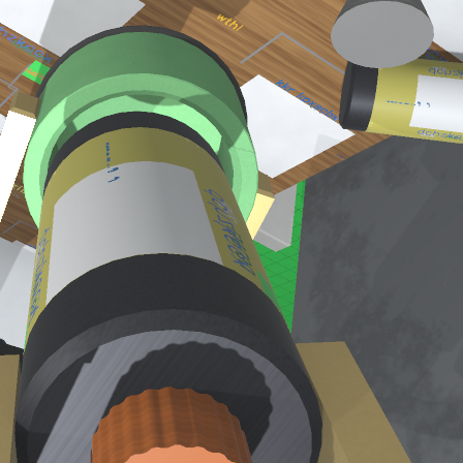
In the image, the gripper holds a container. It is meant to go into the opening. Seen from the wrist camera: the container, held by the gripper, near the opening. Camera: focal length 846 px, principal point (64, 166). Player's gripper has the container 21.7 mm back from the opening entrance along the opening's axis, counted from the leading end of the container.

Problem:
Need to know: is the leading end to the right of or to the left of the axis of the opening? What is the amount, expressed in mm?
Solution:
1 mm left
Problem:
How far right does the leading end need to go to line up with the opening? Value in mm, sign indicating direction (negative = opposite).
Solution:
1
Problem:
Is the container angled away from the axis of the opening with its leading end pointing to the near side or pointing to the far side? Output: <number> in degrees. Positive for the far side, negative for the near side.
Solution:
6
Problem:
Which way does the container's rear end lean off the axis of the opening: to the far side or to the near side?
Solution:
Near side
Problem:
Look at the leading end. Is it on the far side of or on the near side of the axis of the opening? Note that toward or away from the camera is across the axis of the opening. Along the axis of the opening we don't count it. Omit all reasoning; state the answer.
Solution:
Near side
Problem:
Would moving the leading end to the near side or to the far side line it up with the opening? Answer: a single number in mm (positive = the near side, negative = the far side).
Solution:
-9
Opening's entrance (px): (139, 184)
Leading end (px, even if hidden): (134, 195)
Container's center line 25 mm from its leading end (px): (140, 240)
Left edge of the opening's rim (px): (46, 186)
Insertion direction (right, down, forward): [0.06, -0.45, 0.89]
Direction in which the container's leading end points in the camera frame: [0.02, -0.36, 0.93]
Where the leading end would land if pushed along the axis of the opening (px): (133, 156)
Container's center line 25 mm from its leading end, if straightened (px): (135, 250)
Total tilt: 6°
